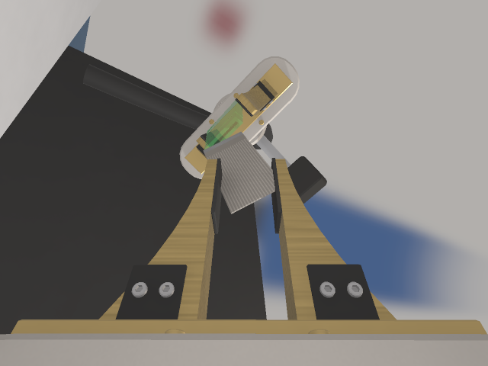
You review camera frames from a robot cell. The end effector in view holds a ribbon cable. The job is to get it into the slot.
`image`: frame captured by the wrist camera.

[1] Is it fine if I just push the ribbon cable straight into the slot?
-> Not yet. Swing the ribbon cable's rear end 16 degrees left and 9 degrees away from the camera, pivoting on its leading end. Roll it 29 degrees counterclockwise, as seen from its rear end. Then slide it straight in.
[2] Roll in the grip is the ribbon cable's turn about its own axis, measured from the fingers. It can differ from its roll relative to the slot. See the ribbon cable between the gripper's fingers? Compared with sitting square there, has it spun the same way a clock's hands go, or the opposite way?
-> It has spun the opposite way to a clock's hands, by 20°.
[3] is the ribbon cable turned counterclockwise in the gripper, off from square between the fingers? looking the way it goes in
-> yes
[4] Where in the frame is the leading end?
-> (222, 141)
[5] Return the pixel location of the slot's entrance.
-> (222, 136)
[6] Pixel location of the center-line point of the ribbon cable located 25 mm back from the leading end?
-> (234, 161)
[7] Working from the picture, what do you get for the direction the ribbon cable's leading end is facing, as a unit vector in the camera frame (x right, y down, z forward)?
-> [-0.32, -0.54, 0.78]
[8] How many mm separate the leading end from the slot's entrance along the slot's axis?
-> 5.8 mm
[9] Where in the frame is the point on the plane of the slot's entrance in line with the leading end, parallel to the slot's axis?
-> (222, 136)
